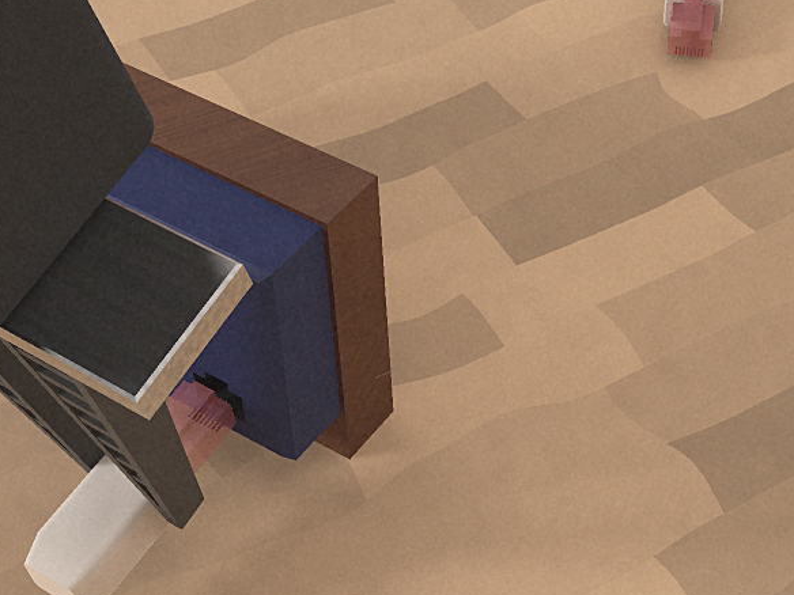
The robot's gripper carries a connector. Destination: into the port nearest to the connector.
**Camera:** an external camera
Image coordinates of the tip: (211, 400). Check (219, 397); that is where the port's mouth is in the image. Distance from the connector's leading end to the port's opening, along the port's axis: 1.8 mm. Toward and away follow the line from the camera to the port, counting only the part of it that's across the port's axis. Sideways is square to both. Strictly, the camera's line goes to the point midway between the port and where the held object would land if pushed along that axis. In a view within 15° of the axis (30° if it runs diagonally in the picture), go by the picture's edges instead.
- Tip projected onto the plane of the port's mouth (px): (217, 394)
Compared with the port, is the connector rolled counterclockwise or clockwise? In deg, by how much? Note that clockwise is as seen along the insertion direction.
0 deg
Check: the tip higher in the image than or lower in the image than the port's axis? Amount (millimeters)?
Higher, 0.7 mm
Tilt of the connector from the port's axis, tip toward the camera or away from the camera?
Toward
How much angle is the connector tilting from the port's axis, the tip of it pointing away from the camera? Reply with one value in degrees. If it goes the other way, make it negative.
-7
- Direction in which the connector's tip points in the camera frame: [0.53, -0.68, 0.51]
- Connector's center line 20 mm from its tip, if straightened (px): (143, 467)
